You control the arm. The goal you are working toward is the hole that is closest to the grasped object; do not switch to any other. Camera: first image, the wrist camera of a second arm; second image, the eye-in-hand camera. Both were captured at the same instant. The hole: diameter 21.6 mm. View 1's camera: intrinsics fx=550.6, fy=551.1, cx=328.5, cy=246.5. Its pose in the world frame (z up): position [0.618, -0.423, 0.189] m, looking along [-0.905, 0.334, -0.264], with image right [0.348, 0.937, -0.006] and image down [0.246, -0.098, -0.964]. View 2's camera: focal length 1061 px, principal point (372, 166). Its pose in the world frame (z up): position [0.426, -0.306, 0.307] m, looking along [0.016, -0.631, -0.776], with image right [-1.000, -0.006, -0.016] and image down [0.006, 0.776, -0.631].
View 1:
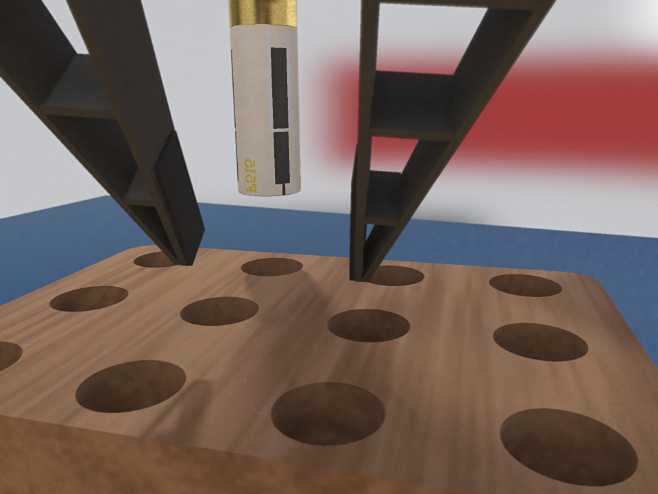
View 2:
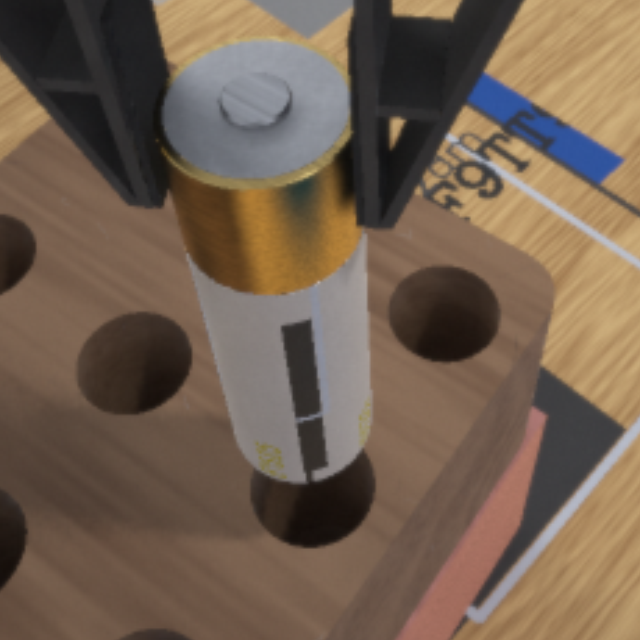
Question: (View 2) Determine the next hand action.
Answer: It's lined up and straight, so guide it straight in.
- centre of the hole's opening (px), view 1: (271, 266)
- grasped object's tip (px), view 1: (269, 191)
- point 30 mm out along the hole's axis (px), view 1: (268, 180)
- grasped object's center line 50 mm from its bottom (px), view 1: (263, 31)
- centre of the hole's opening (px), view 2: (312, 485)
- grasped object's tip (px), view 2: (302, 417)
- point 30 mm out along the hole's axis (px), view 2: (300, 405)
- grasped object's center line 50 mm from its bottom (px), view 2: (273, 222)
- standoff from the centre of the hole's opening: 26.2 mm
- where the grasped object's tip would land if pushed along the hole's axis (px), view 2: (313, 485)
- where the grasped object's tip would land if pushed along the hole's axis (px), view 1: (272, 266)
